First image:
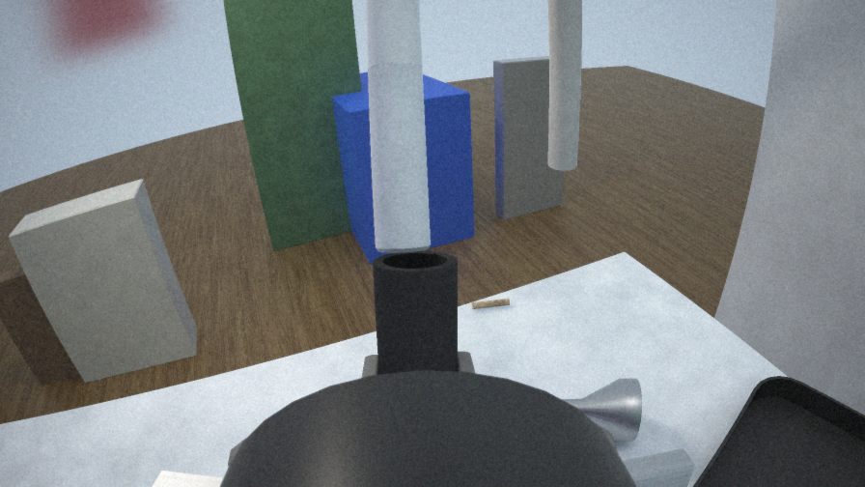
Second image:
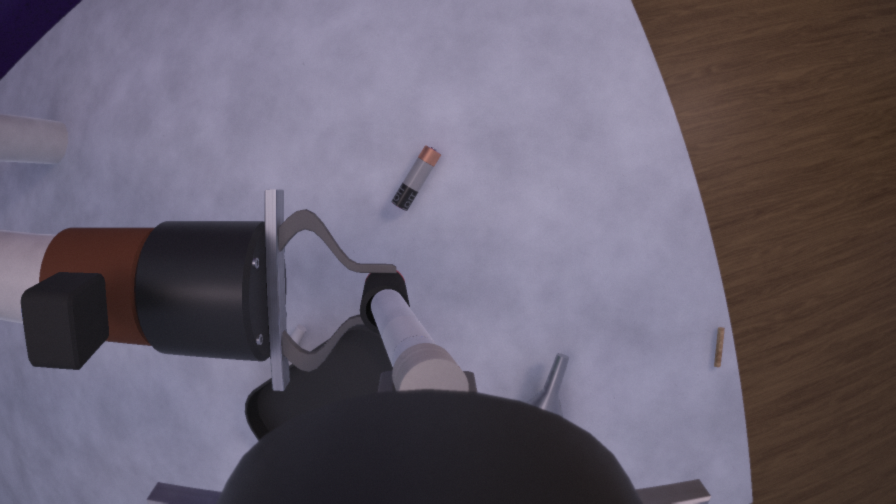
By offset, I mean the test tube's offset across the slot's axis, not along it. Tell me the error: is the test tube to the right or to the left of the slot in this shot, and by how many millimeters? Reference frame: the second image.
To the right, 1.1 millimeters
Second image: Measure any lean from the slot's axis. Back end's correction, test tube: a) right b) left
b
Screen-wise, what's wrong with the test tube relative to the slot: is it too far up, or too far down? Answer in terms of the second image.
It's too far up on the screen.
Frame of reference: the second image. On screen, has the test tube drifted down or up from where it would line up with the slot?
Up
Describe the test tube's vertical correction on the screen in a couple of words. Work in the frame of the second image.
Move it down
